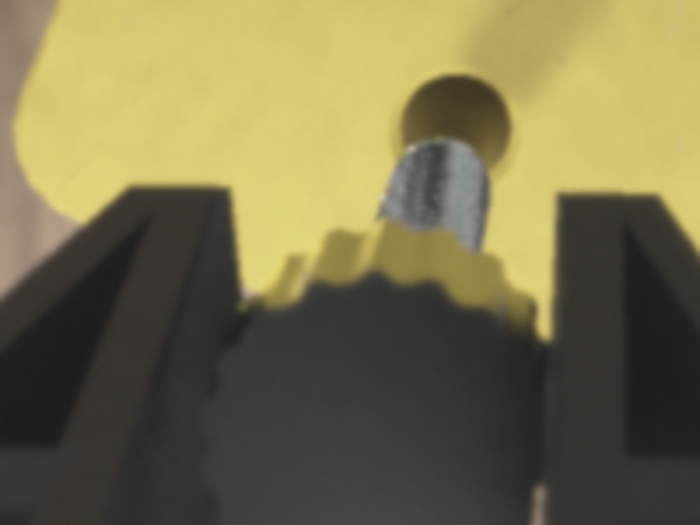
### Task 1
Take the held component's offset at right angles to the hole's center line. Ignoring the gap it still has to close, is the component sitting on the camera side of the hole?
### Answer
No
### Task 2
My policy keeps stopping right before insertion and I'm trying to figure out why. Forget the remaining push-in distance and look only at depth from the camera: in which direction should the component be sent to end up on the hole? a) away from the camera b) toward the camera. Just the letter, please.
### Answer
b
